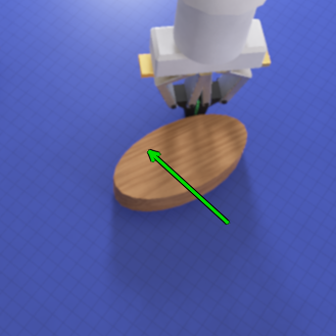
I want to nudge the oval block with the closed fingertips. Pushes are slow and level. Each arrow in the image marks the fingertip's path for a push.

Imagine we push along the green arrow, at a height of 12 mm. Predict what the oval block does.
It slides, and turns clockwise by about 35° (seen from above).
